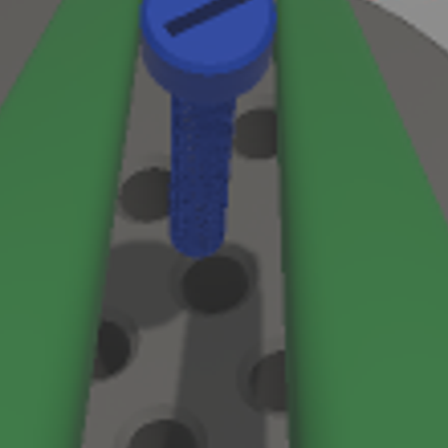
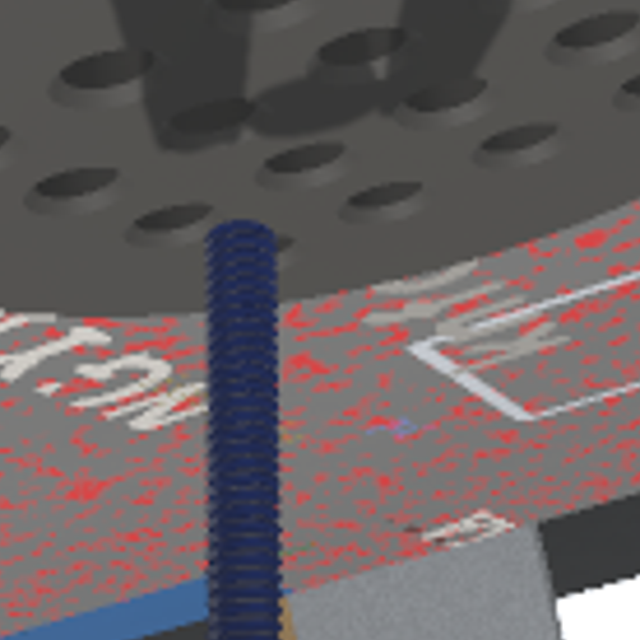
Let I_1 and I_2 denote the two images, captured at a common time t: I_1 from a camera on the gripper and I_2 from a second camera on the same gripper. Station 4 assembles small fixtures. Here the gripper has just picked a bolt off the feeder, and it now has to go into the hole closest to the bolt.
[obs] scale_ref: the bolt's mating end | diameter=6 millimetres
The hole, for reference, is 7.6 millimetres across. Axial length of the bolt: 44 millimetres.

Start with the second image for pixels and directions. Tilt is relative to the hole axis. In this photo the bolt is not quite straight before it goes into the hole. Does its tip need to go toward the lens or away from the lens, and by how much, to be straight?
Toward the lens, 9°
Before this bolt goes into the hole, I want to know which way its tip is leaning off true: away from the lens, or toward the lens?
Away from the lens
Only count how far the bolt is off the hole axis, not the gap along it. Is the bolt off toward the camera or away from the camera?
toward the camera
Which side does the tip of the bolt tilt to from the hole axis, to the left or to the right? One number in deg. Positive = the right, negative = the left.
+10
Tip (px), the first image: (196, 234)
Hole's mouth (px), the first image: (212, 278)
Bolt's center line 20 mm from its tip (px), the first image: (201, 146)
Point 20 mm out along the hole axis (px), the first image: (183, 173)
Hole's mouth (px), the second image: (215, 126)
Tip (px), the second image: (241, 236)
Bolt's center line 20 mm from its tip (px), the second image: (243, 460)
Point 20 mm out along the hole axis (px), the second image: (263, 347)
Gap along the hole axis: 11 mm
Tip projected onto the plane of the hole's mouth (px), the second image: (215, 120)
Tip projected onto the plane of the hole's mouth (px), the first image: (212, 287)
